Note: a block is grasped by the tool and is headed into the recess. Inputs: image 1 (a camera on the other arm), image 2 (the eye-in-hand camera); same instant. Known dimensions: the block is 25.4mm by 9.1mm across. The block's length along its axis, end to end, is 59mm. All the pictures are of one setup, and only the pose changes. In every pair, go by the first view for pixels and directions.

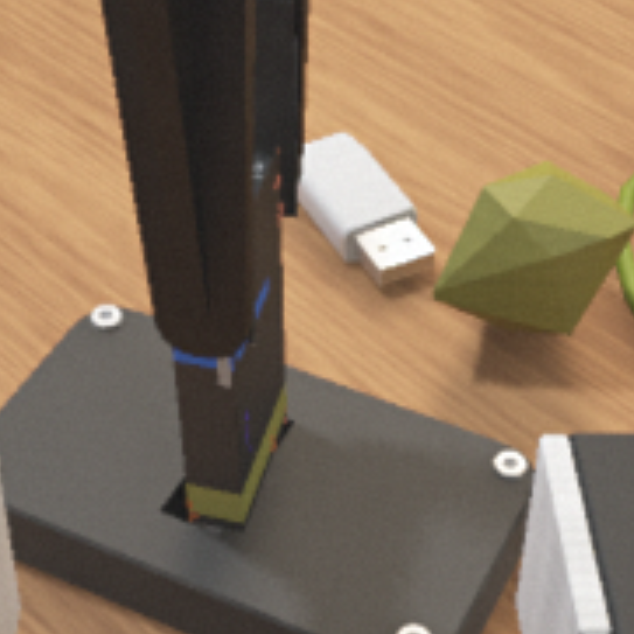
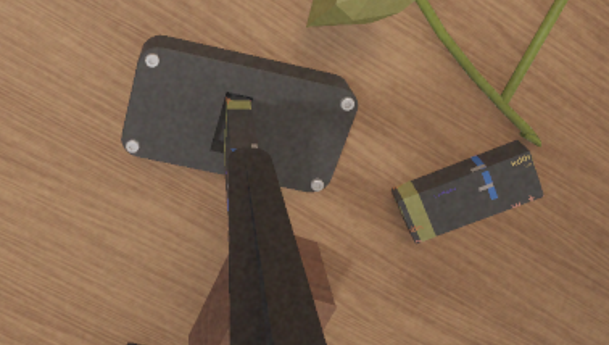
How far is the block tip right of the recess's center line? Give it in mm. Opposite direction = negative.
1.8
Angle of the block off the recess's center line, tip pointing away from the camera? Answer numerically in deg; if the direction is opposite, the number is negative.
0
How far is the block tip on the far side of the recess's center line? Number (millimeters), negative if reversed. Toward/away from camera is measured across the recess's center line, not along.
-1.2
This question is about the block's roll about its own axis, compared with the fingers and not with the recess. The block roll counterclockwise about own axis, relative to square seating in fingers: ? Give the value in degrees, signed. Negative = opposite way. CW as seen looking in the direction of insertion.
-3

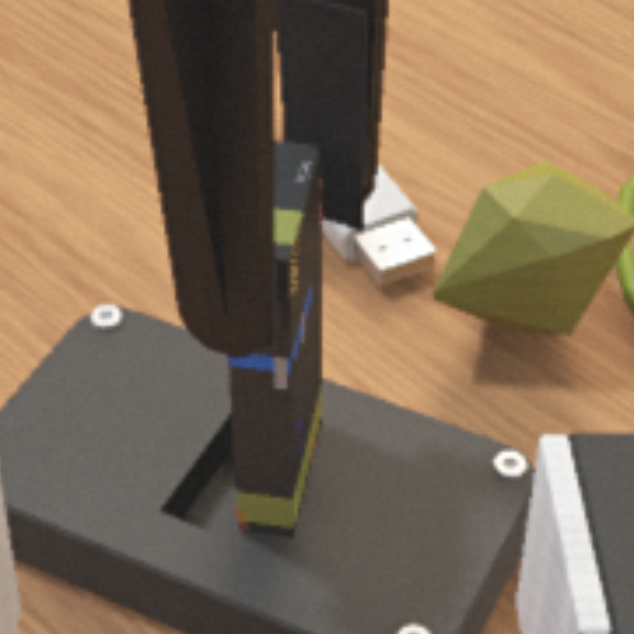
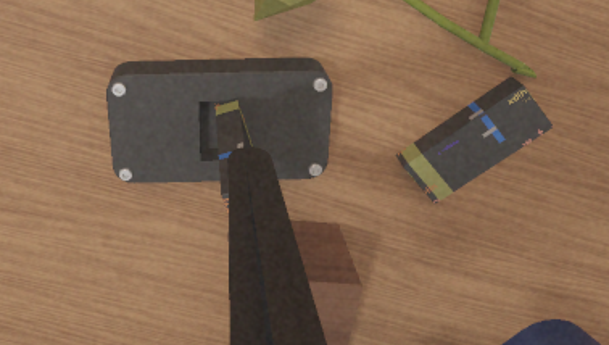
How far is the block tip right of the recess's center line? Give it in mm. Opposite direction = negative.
8.6
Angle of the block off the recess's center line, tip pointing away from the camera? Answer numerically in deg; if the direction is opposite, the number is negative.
-1
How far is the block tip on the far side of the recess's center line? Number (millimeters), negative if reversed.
-3.1
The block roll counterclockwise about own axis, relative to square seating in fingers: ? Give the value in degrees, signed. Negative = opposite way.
17
